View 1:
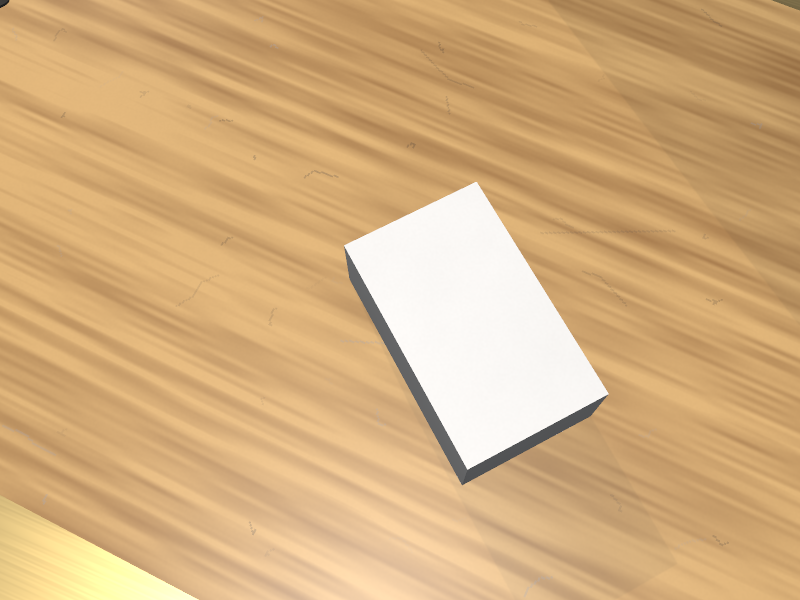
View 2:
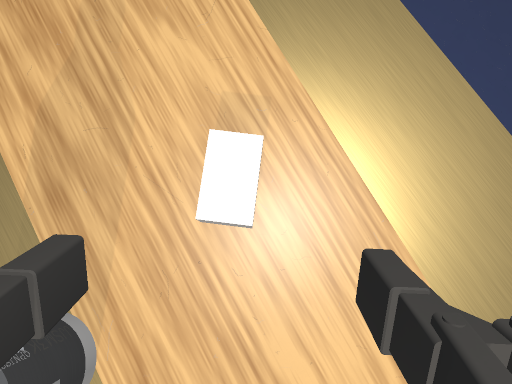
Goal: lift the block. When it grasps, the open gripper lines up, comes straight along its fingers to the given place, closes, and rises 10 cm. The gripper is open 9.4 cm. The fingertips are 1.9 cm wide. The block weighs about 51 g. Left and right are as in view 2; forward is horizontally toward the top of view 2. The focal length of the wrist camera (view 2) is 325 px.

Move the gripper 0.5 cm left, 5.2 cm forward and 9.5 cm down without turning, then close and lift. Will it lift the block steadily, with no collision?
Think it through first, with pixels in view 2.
Open fingertips: [158, 178] and [300, 184]
Their height above the table: 2.9 cm
Way in: clear.
Between the pads: nothing. They close 0.2 cm short of it.
Answer: No.
